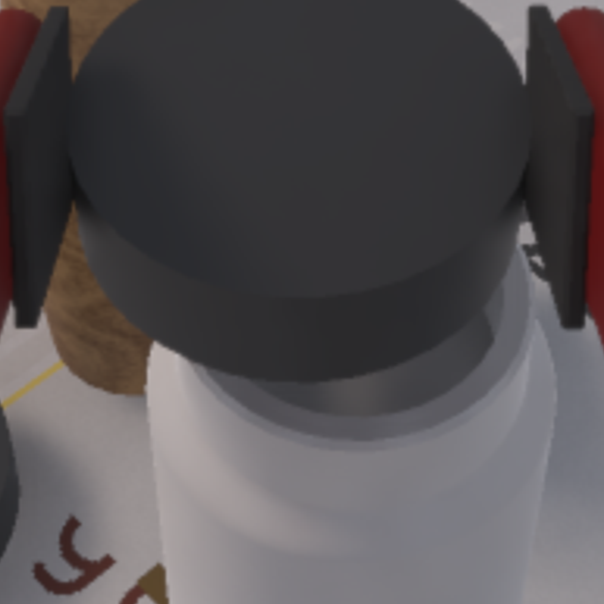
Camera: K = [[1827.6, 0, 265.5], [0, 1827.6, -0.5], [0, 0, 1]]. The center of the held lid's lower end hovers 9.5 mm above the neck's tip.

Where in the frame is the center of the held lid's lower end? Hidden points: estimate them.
(298, 198)

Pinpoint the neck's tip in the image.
(353, 287)

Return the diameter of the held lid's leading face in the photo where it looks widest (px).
442 px

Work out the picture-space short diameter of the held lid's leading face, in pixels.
340 px

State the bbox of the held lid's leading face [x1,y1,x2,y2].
[77, 42, 519, 383]

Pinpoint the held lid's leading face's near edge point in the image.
(292, 384)

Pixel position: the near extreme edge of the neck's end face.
(353, 440)

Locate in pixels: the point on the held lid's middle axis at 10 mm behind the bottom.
(298, 122)

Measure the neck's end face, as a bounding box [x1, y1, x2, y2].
[179, 155, 529, 439]

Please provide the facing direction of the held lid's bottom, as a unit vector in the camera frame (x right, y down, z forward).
[0.01, 0.72, 0.69]

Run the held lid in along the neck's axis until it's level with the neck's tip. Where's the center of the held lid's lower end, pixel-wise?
(298, 264)

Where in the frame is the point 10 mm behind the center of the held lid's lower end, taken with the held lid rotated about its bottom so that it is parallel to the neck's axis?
(298, 123)

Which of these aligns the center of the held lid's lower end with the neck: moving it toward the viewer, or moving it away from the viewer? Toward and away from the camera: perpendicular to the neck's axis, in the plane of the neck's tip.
toward

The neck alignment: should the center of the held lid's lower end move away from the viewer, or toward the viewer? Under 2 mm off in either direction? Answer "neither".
toward
